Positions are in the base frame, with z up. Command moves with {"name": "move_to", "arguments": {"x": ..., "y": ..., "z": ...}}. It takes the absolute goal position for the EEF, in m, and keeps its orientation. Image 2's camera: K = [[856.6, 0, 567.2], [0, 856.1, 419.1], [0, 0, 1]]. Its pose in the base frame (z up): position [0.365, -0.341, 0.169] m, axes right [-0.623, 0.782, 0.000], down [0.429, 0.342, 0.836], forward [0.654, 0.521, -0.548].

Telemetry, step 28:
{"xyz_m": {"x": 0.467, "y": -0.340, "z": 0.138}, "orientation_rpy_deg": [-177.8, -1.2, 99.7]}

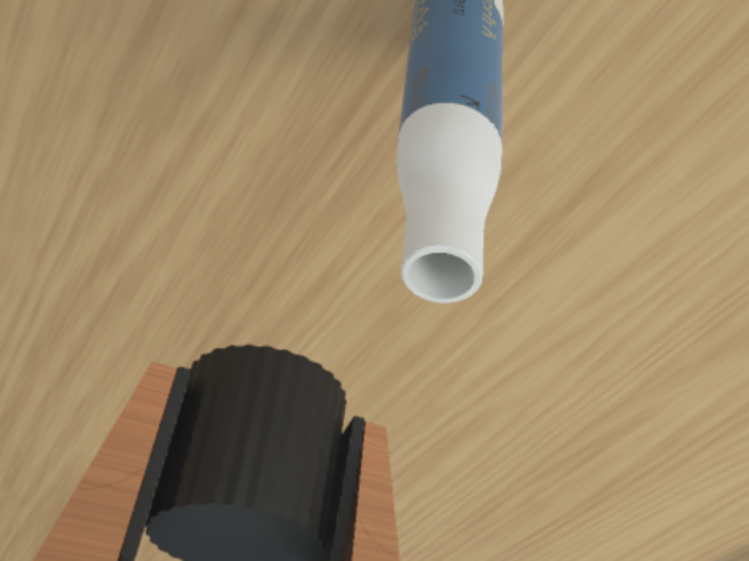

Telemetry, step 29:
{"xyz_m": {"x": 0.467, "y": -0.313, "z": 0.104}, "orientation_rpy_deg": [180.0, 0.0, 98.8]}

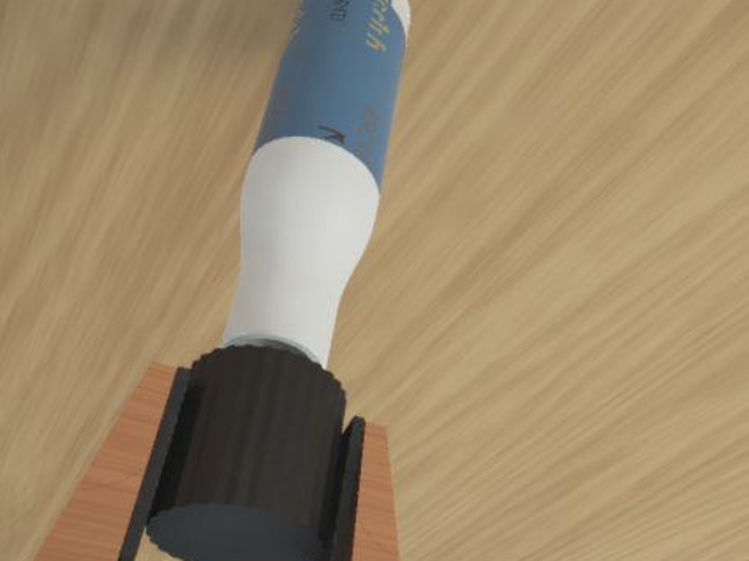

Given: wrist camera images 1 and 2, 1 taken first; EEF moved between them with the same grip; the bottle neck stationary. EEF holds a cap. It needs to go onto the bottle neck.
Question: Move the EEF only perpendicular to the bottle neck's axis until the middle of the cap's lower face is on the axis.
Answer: {"name": "move_to", "arguments": {"x": 0.471, "y": -0.312, "z": 0.104}}
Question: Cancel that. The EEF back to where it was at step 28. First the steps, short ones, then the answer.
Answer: Now at {"x": 0.467, "y": -0.313, "z": 0.104}
Move by {"x": 0.000, "y": -0.027, "z": 0.034}
x: 0.467 + 0.000 = 0.467
y: -0.313 - 0.027 = -0.340
z: 0.104 + 0.034 = 0.138
Answer: {"name": "move_to", "arguments": {"x": 0.467, "y": -0.340, "z": 0.138}}
